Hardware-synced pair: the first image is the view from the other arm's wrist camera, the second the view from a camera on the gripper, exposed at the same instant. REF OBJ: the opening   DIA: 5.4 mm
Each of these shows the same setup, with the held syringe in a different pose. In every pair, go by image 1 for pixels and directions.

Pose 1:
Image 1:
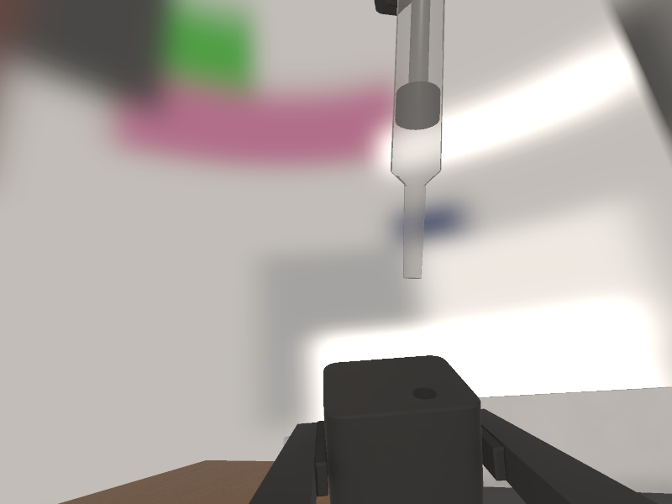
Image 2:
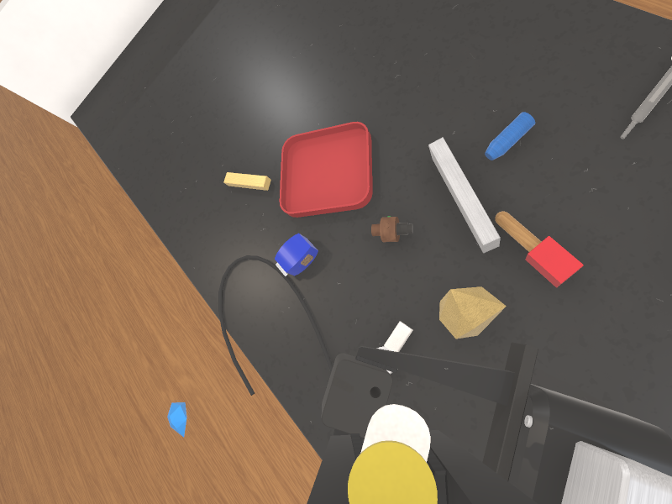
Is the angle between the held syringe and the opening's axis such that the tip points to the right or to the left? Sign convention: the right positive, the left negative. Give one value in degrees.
-4
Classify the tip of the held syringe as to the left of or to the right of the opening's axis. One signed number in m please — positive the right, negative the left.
-0.0015
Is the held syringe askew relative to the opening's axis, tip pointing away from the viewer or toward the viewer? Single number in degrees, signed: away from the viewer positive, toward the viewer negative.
-14
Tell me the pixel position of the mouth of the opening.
[424, 393]

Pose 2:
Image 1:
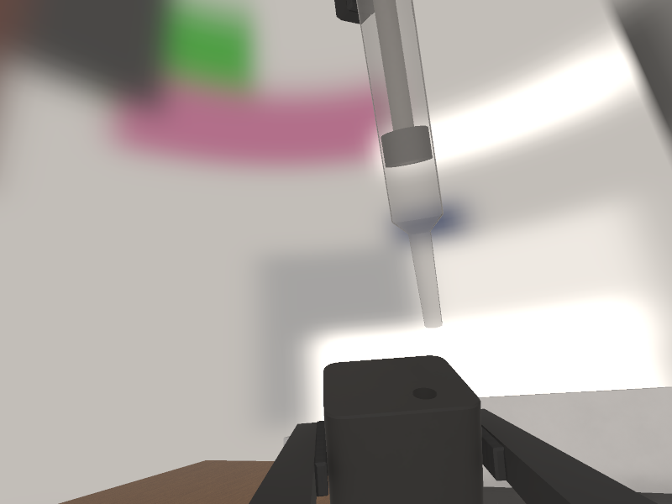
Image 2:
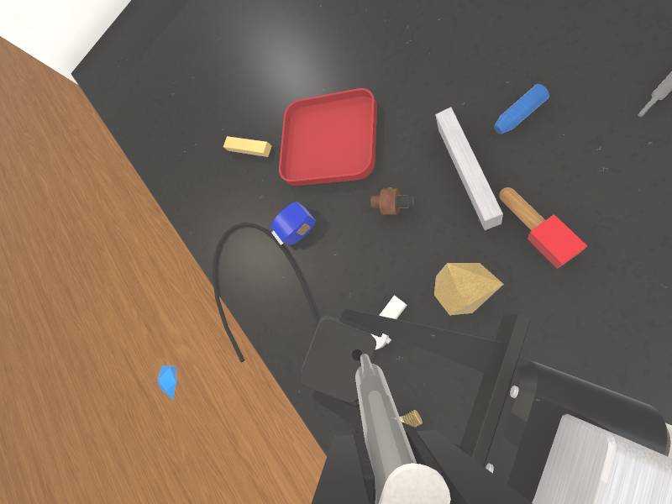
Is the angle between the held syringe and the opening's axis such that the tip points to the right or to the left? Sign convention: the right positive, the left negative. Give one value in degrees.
6
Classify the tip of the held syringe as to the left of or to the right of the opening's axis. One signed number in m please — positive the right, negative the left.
0.0025
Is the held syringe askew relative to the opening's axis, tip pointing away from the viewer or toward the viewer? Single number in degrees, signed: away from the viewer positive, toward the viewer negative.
3
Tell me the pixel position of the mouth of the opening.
[424, 393]

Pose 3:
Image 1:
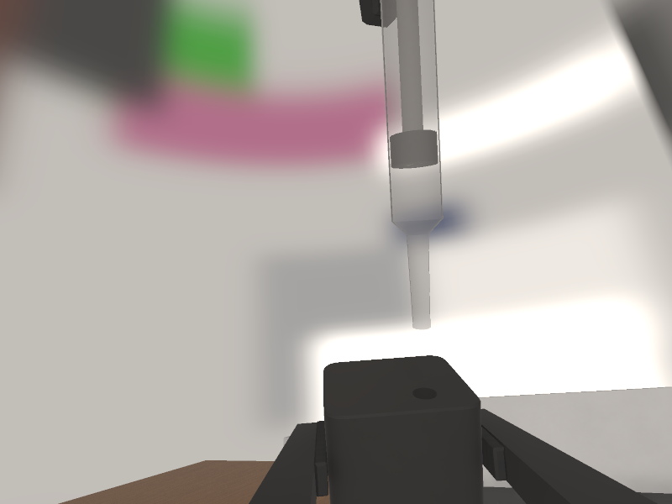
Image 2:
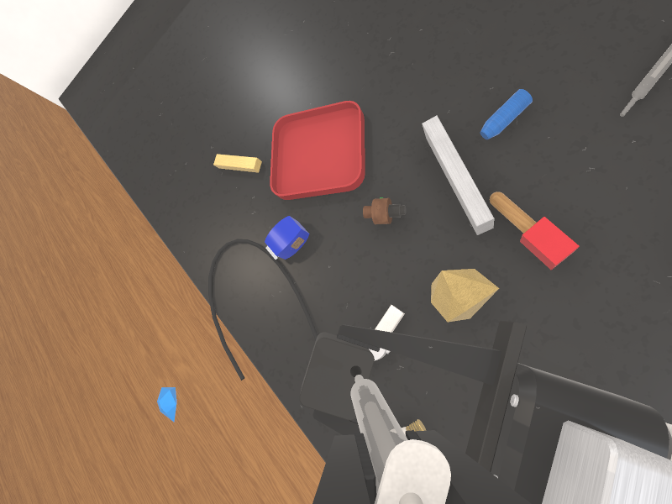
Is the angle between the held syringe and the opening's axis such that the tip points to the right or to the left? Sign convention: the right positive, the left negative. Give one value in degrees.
0
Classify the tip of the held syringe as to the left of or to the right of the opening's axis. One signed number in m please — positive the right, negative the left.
0.0000
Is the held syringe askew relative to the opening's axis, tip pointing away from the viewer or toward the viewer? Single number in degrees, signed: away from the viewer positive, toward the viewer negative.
0
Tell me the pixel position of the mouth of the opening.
[424, 393]
